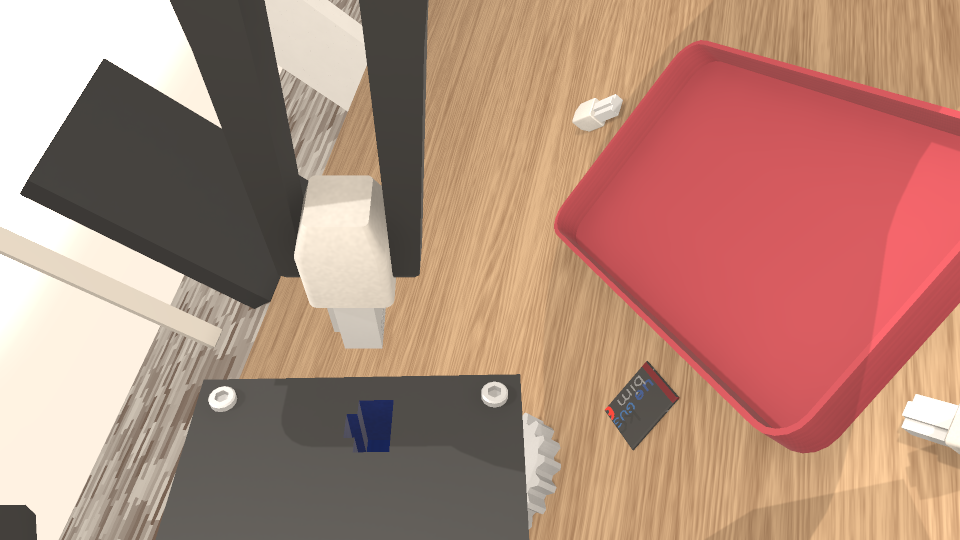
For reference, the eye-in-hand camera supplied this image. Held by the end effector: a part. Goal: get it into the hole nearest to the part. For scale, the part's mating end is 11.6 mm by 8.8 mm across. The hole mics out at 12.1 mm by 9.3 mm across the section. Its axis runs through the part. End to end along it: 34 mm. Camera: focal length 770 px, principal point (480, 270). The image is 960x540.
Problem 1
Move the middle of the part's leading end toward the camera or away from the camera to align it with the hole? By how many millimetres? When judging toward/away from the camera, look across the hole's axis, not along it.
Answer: 5 mm toward
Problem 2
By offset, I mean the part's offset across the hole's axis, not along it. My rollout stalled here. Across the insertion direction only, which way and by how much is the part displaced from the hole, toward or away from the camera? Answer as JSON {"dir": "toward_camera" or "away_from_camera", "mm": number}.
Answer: {"dir": "away_from_camera", "mm": 5}
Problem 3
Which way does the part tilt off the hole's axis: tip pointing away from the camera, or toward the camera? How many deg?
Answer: 10 degrees away
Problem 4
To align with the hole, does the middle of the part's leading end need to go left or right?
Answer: Left
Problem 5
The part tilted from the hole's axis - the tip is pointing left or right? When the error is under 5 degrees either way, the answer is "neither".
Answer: neither
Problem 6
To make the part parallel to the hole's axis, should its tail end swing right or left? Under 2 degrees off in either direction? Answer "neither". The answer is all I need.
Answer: neither
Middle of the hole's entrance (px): (373, 425)
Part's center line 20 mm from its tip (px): (351, 256)
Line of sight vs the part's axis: 32 degrees
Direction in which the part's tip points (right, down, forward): [0.00, 0.57, 0.82]
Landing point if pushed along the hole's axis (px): (382, 403)
